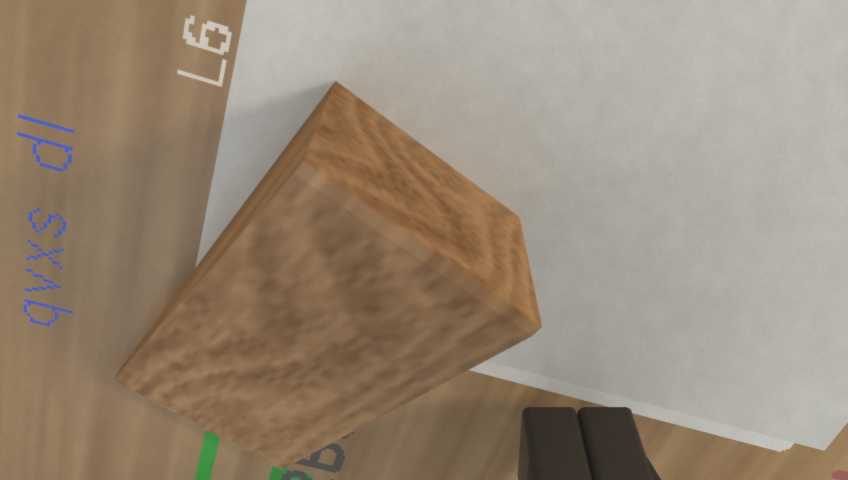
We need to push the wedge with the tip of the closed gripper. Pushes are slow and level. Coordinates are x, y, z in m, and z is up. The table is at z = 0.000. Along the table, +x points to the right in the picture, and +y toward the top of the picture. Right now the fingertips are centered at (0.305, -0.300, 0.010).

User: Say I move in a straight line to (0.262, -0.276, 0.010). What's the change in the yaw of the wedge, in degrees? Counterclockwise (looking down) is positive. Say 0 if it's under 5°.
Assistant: -27
